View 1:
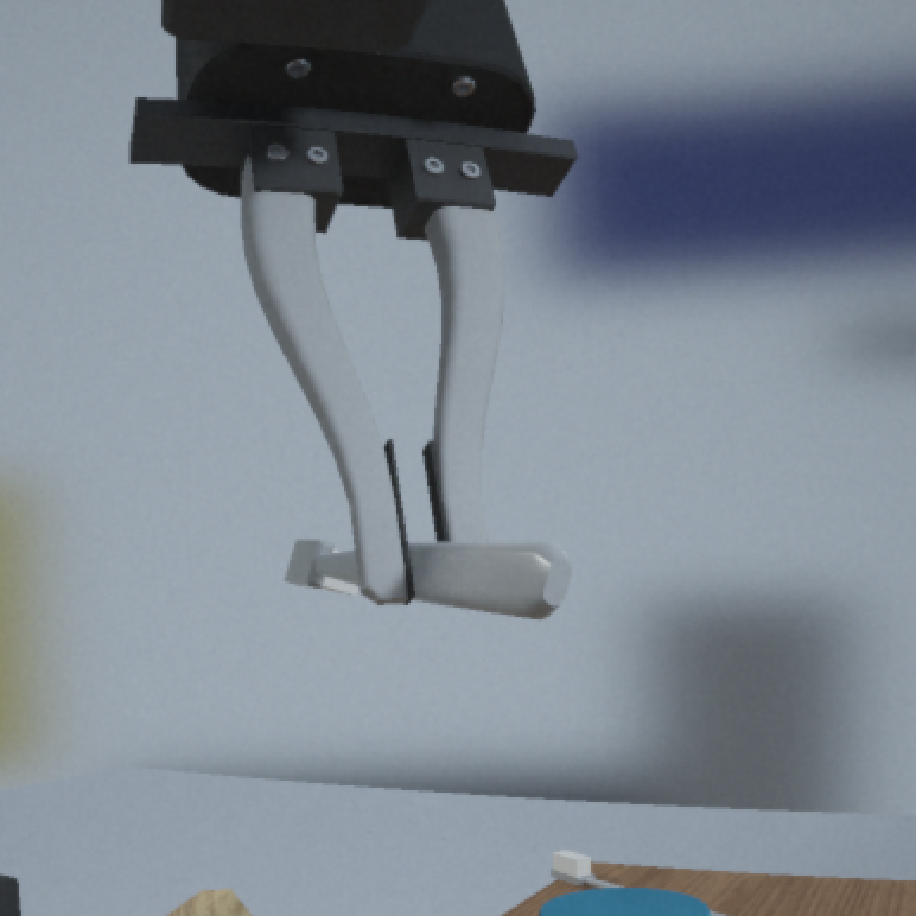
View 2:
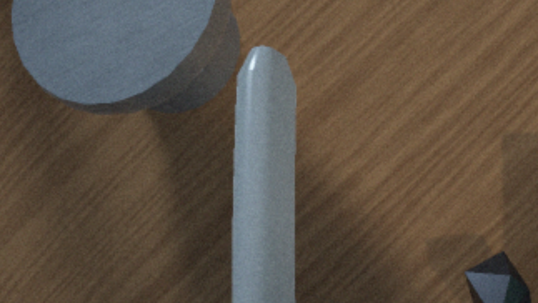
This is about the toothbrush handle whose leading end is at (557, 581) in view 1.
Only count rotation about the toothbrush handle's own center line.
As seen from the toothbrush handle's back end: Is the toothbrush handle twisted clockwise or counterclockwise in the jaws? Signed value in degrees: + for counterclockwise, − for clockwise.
17
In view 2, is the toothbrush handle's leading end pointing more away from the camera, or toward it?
away
